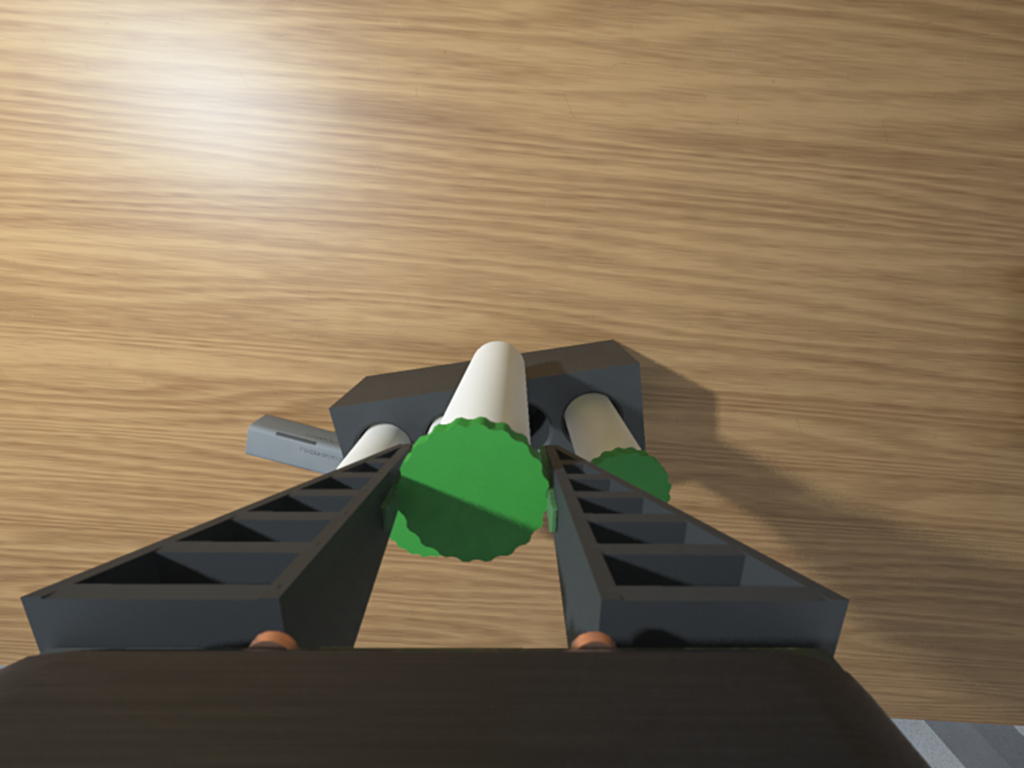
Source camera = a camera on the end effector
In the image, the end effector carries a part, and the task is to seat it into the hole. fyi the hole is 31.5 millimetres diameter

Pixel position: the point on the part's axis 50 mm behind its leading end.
[493, 393]
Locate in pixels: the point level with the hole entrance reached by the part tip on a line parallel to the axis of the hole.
[498, 366]
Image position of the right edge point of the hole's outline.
[549, 431]
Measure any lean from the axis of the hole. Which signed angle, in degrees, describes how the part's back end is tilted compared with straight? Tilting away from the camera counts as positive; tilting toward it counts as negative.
-2°
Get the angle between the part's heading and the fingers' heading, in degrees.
2 degrees
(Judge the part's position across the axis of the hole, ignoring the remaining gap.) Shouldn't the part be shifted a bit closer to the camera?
No
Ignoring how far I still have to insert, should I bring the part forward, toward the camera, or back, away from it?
I should bring it back.
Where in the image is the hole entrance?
[521, 431]
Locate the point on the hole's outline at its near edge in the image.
[522, 404]
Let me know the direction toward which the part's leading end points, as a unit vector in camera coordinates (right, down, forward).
[0.01, -0.26, 0.97]
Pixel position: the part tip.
[498, 367]
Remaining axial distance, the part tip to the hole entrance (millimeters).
0.7 mm
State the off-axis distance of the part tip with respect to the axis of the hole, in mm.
39.3 mm
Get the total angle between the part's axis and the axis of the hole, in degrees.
2 degrees
